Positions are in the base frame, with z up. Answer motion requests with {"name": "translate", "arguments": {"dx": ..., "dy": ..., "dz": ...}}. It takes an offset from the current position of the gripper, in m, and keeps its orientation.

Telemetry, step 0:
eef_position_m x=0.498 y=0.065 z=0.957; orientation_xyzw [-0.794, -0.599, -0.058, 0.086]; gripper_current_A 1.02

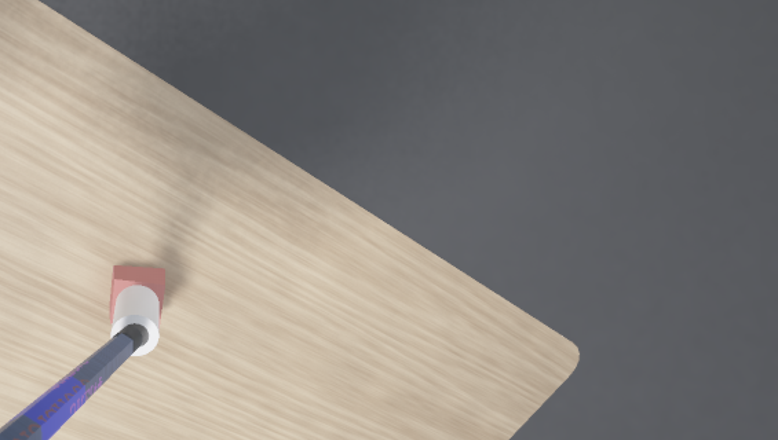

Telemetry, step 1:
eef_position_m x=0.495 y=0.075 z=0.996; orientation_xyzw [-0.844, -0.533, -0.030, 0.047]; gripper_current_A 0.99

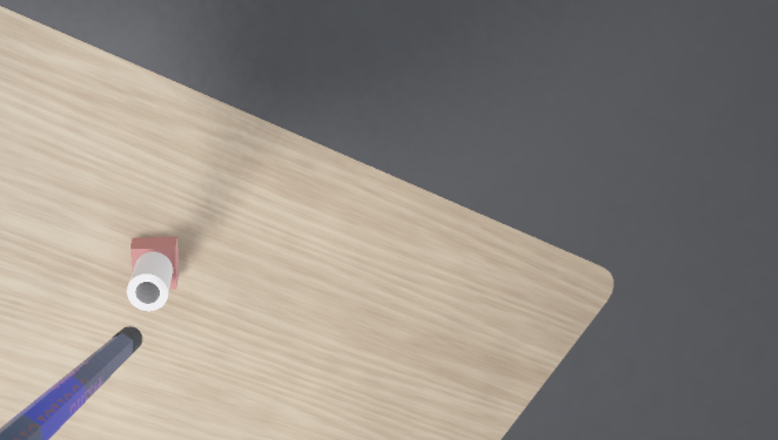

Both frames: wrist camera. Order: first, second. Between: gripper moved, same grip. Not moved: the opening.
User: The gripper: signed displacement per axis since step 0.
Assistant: x=-0.003 y=0.010 z=0.039
